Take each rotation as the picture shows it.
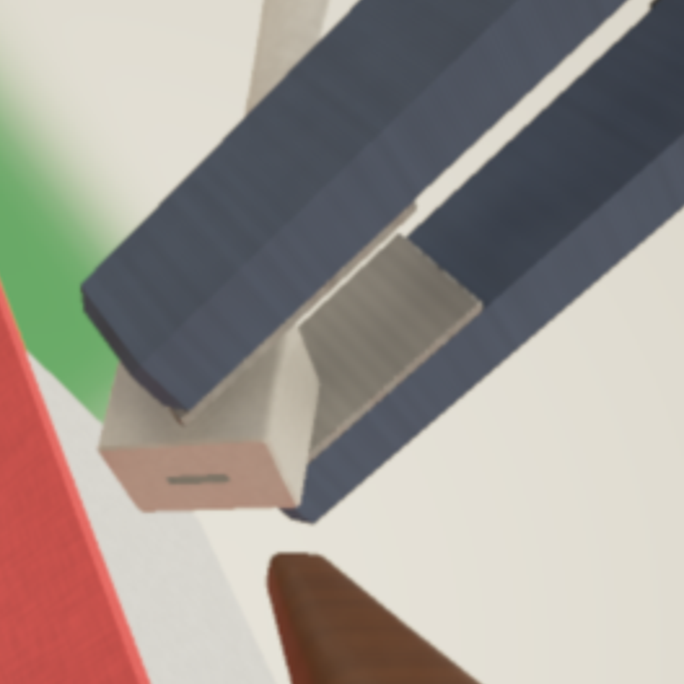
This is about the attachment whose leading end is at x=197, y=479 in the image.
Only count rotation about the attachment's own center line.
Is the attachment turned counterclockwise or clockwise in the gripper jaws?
clockwise

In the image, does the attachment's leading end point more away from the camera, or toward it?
toward
